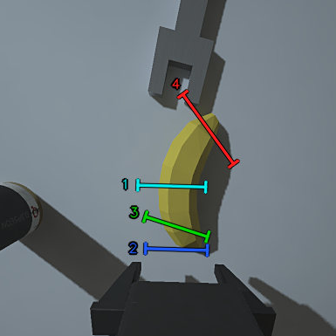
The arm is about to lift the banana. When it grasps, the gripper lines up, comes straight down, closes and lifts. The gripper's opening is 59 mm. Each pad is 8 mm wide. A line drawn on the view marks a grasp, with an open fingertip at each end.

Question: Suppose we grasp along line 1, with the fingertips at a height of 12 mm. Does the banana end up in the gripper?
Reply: Yes
